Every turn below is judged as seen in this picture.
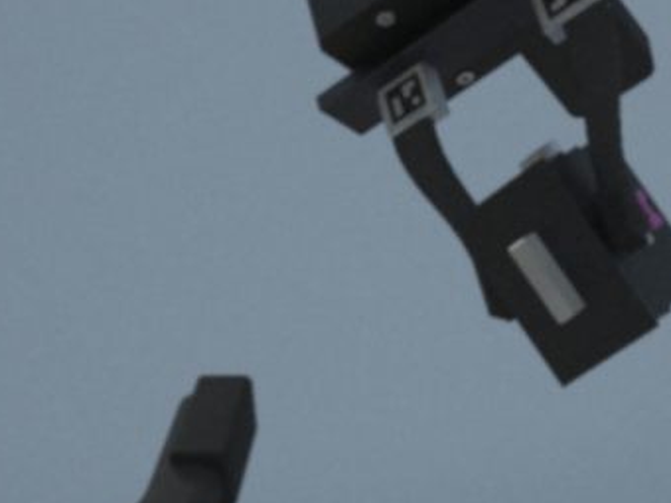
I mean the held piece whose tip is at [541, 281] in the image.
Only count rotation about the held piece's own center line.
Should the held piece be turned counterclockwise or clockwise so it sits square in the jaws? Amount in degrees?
4° clockwise
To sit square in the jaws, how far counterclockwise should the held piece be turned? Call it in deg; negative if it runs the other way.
-4
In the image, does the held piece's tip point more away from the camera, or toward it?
toward
